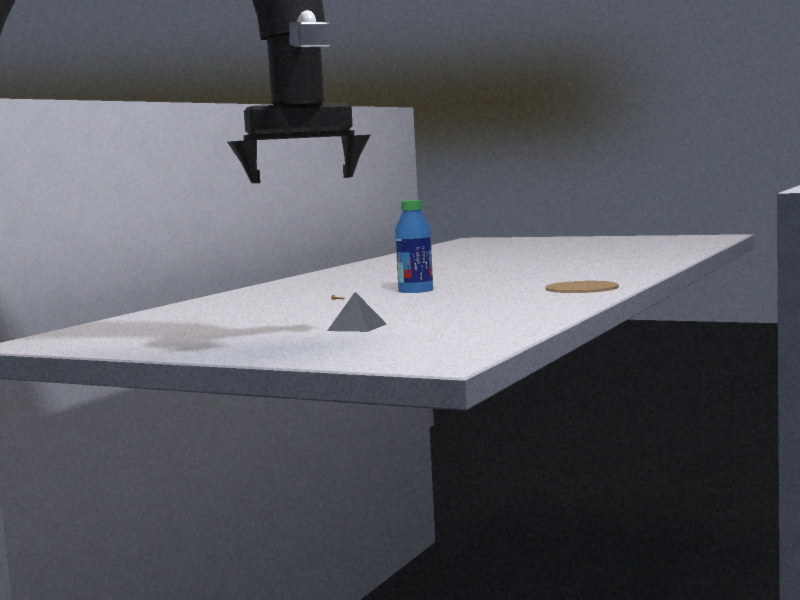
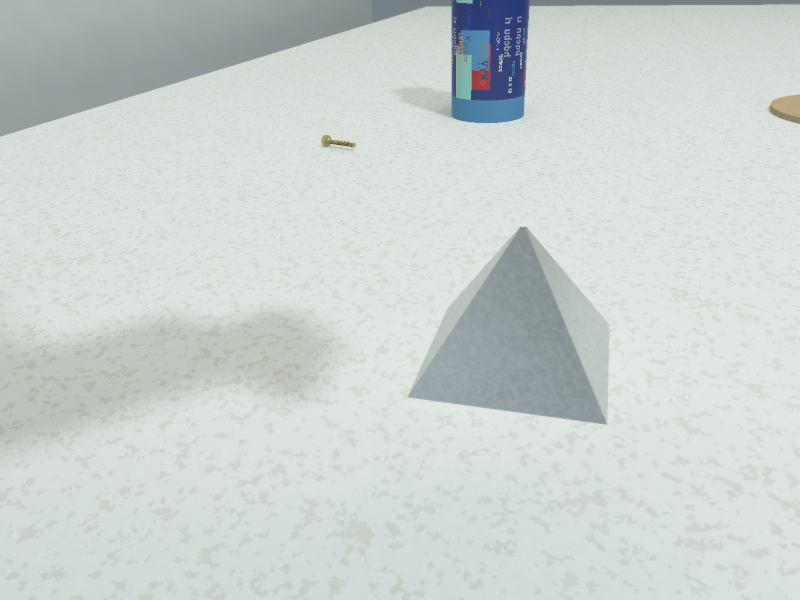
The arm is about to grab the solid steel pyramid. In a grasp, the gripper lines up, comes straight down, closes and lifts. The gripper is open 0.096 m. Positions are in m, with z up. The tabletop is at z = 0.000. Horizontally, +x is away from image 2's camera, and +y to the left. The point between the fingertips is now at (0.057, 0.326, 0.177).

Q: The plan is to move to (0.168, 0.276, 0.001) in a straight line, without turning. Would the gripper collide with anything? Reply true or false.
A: true
